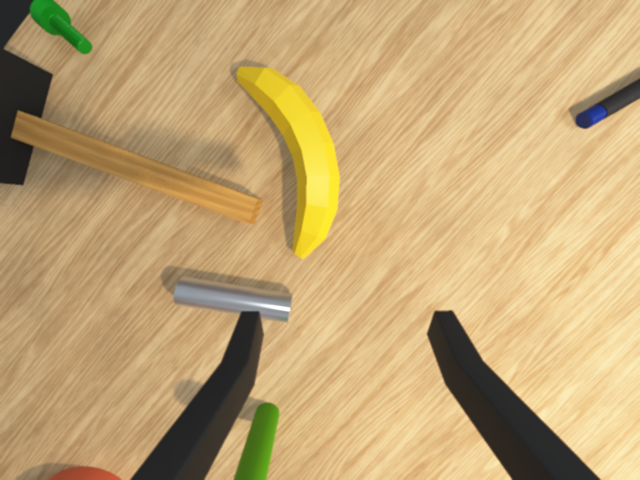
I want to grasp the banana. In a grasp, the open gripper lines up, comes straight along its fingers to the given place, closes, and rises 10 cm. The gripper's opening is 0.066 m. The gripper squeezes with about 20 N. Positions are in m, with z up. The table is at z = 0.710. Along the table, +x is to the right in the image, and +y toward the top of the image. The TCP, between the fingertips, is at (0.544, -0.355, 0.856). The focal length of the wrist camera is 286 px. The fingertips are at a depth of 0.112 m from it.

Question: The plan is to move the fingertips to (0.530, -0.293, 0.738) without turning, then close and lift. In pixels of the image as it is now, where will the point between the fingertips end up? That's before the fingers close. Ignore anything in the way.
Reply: (315, 189)

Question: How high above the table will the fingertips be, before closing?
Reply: 0.028 m

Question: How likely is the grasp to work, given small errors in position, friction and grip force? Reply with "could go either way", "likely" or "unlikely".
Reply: could go either way
